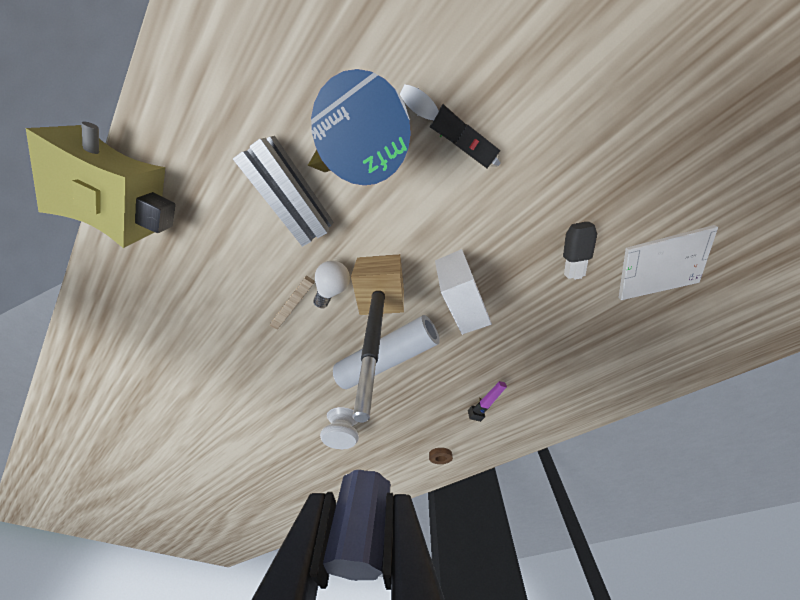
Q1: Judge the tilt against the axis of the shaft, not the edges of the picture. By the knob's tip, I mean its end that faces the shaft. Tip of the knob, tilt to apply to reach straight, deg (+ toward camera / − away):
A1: 3°

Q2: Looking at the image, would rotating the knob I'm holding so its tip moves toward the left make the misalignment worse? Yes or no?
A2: No

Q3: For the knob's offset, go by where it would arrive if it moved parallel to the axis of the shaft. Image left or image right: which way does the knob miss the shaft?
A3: Image right

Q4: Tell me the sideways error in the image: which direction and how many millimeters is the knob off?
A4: Right, 5.1 mm

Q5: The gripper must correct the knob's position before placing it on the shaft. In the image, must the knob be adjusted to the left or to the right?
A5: To the left
